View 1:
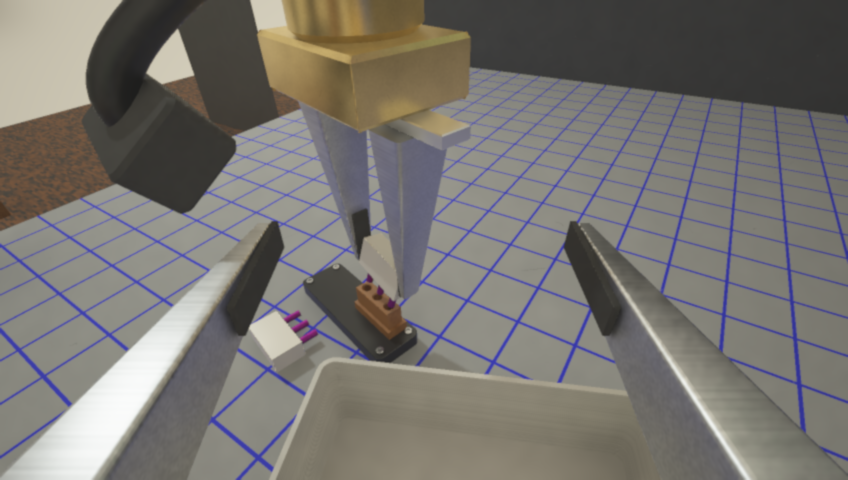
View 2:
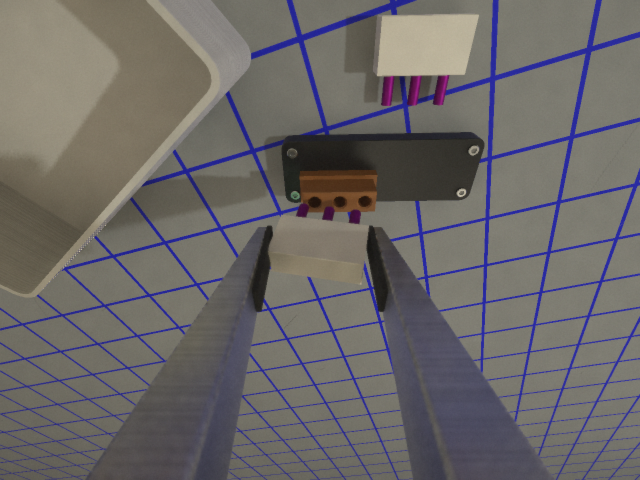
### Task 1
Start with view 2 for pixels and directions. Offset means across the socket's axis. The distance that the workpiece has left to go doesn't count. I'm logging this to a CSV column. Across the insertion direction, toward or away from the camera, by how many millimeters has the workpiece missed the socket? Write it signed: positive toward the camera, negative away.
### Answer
1.0
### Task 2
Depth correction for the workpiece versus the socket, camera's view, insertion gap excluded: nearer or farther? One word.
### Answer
farther
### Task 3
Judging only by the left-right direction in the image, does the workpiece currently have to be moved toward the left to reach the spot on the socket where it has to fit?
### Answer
No
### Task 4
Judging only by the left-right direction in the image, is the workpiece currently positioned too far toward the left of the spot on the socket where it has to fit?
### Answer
Yes
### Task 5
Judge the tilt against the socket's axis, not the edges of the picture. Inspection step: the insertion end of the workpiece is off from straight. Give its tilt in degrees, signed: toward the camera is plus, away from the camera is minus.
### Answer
10°
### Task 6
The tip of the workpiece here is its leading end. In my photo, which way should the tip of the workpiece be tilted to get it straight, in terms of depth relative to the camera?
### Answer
Away from the camera
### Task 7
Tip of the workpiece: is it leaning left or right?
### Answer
Right.
